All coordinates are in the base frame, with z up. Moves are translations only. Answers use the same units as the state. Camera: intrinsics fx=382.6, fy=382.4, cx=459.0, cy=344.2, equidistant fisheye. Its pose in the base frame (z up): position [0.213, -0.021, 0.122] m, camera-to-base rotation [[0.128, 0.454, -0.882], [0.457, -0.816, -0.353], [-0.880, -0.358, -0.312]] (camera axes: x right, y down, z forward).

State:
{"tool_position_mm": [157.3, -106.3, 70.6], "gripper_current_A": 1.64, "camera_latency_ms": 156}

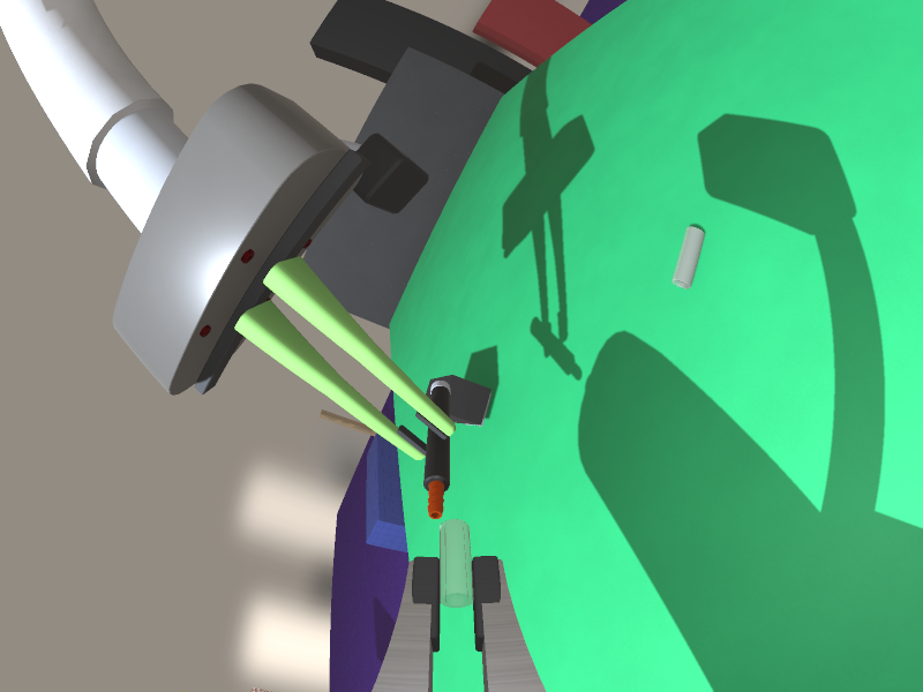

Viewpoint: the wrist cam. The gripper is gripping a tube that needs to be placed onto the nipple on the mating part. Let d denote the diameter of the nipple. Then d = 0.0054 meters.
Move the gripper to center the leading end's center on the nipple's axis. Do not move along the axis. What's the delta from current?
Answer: [-0.6, -3.4, 4.9]
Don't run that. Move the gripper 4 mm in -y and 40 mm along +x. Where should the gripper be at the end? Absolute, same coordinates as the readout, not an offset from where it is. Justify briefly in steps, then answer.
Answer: Now at [157.3, -106.3, 70.6]
Move by [40.0, -4.0, 0.0]
x: 157.3 + 40.0 = 197.3
y: -106.3 - 4.0 = -110.3
z: 70.6 + 0.0 = 70.6
Answer: [197.3, -110.3, 70.6]
